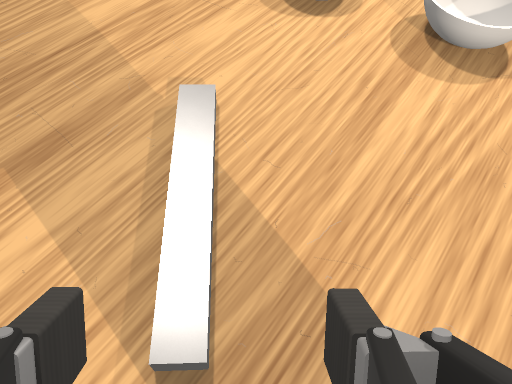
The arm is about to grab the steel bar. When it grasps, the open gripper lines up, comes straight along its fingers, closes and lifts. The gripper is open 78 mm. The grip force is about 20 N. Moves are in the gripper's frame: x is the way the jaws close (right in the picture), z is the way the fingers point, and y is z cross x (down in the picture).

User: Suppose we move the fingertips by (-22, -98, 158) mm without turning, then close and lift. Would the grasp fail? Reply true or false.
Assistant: true
